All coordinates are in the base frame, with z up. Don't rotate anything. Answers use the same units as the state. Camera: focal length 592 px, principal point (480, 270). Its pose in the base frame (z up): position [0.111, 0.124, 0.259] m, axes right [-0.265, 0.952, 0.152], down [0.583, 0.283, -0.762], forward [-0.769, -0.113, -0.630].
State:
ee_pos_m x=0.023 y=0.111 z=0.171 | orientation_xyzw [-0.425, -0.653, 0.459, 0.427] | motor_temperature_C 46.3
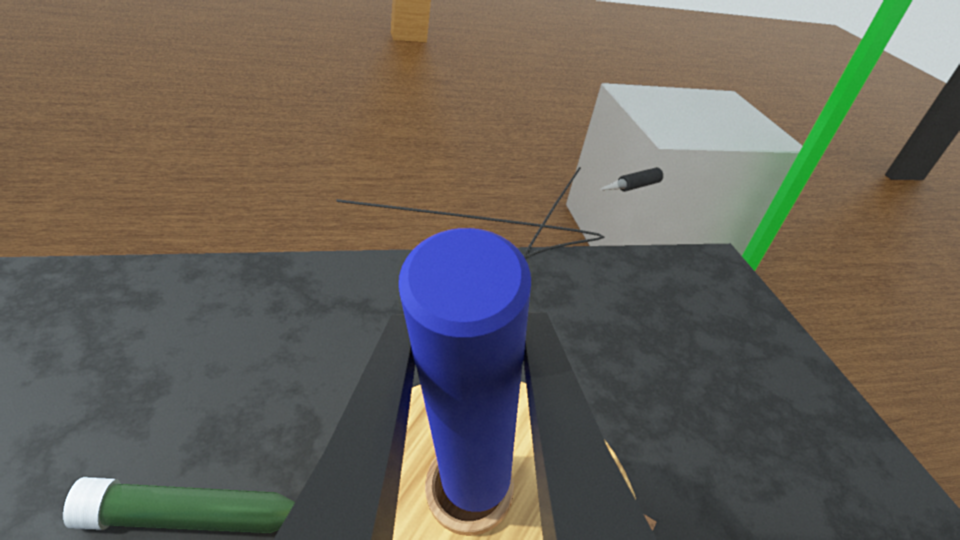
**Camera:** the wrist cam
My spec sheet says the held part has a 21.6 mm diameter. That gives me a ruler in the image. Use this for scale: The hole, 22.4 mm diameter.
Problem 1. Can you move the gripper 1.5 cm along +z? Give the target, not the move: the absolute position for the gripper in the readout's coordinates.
x=0.023 y=0.111 z=0.186
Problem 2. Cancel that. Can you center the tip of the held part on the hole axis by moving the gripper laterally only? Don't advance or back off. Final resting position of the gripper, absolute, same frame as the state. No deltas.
x=0.024 y=0.109 z=0.171
